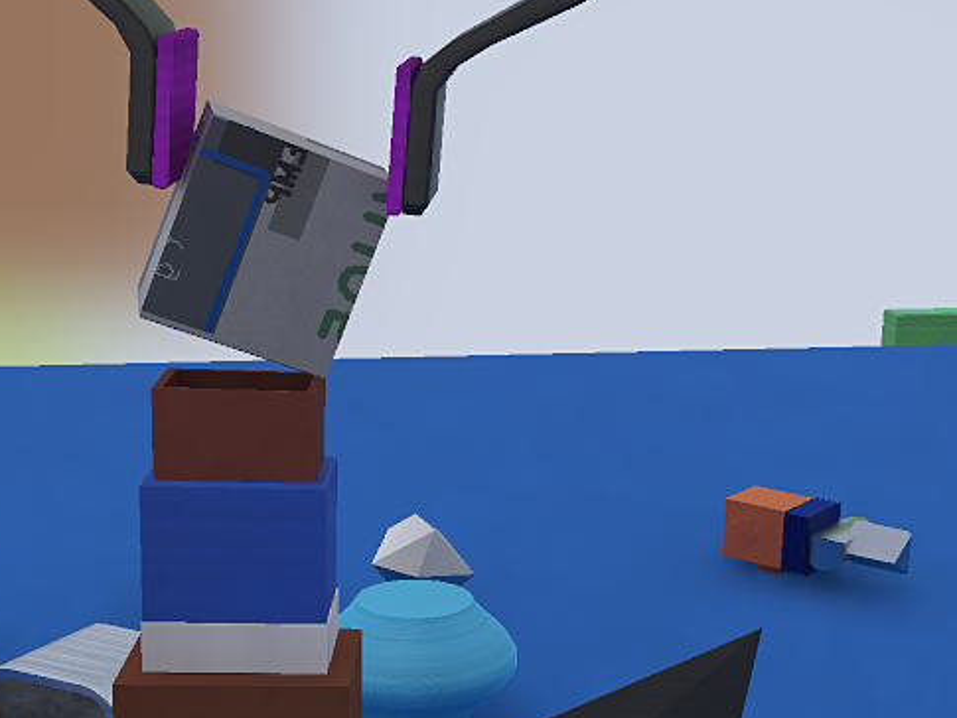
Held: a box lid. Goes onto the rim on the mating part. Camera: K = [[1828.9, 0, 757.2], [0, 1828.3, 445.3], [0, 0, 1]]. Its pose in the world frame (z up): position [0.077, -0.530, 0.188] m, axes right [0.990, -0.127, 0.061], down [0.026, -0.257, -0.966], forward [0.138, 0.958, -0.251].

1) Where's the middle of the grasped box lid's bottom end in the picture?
(229, 335)

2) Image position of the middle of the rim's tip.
(240, 380)

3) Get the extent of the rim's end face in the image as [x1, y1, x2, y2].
[151, 367, 325, 393]

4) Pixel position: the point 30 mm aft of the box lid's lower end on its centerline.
(302, 143)

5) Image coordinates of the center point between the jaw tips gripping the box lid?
(286, 194)

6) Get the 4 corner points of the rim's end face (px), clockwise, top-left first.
(168, 367), (325, 372), (315, 393), (151, 388)

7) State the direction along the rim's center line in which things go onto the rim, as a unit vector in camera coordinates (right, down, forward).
[-0.06, 0.97, 0.25]

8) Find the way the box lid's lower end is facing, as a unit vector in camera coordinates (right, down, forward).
[-0.39, 0.91, 0.15]

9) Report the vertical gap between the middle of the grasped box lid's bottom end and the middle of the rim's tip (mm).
6 mm

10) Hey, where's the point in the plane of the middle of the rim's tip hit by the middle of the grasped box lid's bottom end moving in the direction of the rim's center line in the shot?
(230, 377)

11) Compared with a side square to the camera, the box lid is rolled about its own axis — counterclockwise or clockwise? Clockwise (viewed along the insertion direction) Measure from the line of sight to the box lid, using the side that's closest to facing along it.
Counterclockwise

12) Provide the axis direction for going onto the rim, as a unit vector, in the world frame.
[0.00, 0.00, -1.00]

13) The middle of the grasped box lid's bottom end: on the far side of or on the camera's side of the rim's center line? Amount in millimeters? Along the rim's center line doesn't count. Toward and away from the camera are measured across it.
Far side, 2 mm

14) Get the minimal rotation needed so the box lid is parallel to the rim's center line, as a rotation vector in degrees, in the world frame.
[3, -20, 0]

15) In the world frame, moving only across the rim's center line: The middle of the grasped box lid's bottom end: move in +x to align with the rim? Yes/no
Yes

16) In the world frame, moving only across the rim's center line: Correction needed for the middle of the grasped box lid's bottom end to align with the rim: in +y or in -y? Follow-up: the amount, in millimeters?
-y, 2 mm

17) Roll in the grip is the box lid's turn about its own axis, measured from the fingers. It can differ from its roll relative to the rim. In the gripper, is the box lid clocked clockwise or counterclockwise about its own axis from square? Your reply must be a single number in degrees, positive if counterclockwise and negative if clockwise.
15.2

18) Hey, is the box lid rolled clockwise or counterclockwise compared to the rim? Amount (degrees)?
Counterclockwise, 12.1°

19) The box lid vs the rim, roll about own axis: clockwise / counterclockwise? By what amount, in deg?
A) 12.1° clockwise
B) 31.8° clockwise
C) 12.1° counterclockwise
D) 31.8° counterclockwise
C

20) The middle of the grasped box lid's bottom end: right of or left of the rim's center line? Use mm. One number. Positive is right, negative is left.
-1

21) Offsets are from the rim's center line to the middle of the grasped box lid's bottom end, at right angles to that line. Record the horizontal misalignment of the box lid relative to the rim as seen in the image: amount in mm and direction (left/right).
1 mm left
